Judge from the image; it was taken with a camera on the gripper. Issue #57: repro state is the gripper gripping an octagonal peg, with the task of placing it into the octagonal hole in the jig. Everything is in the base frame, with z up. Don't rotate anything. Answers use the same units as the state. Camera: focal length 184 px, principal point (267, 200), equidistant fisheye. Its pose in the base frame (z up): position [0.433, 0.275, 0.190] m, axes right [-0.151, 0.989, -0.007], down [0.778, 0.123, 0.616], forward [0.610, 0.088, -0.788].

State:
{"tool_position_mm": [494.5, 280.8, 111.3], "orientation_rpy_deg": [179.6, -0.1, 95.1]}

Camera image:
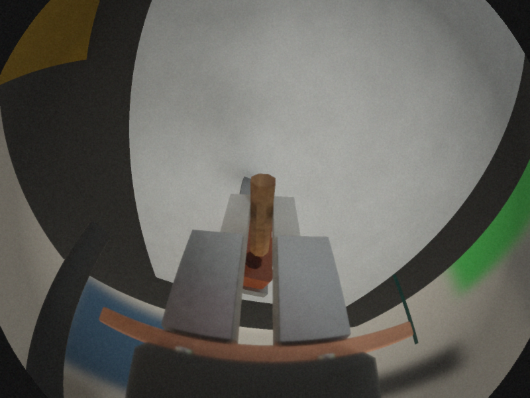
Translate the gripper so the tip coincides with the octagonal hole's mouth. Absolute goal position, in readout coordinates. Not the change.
[504.9, 277.5, 113.2]
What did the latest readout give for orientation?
[179.6, -0.1, 95.1]
